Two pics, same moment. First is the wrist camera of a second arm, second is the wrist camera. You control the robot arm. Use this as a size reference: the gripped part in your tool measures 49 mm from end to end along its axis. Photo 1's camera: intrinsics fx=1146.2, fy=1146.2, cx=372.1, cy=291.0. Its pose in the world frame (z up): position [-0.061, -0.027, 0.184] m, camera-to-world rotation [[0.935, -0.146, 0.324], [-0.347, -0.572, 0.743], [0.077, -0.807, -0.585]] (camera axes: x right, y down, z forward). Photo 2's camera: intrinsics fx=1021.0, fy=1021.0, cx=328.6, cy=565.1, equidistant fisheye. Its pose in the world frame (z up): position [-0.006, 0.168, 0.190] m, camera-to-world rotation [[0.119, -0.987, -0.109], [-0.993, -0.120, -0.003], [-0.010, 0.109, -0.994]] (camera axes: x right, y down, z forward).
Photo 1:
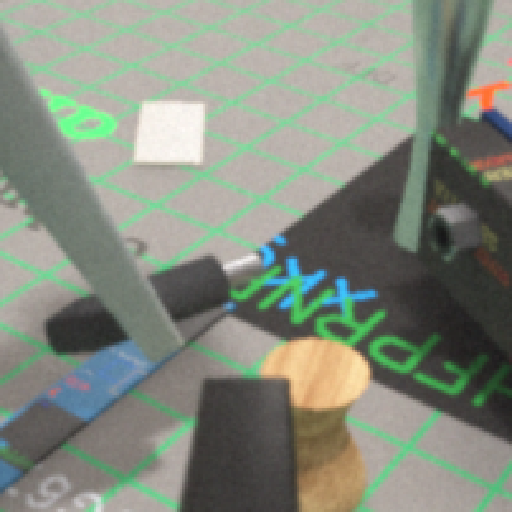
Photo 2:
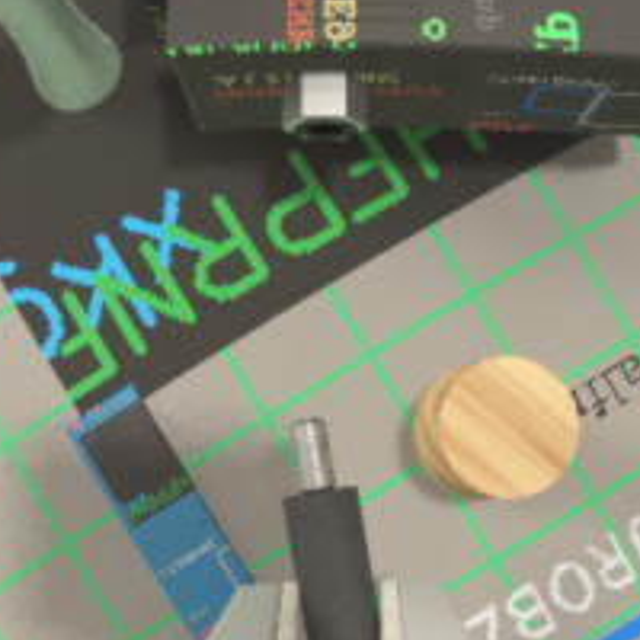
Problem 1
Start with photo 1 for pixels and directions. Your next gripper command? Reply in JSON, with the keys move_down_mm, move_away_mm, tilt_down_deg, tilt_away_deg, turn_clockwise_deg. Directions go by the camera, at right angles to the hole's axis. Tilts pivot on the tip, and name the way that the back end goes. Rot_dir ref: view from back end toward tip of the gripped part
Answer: {"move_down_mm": 2.7, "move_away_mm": -1.7, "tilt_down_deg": -6, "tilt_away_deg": 7, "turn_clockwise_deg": 0}
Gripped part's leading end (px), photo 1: [260, 264]
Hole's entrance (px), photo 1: [441, 235]
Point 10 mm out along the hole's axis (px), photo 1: [405, 244]
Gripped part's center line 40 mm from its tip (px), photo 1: [93, 323]
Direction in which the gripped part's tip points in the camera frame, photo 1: [0.80, -0.31, 0.52]
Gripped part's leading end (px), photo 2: [306, 419]
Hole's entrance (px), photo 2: [324, 129]
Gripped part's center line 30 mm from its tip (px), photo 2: [341, 616]
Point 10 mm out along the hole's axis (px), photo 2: [325, 190]
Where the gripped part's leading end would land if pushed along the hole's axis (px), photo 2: [305, 127]
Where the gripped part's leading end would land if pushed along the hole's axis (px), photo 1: [436, 225]

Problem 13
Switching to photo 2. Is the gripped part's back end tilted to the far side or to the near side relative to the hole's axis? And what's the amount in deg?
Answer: 0°

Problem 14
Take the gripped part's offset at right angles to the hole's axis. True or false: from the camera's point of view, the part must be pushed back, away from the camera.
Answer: True
